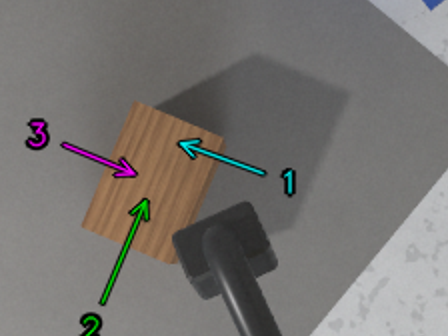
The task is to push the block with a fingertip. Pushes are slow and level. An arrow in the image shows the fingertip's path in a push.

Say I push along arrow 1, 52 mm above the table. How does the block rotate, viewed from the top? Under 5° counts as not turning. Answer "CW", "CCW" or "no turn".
CCW

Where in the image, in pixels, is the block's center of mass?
[156, 185]

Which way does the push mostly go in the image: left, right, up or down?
left

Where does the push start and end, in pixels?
From [263, 173] to [181, 143]
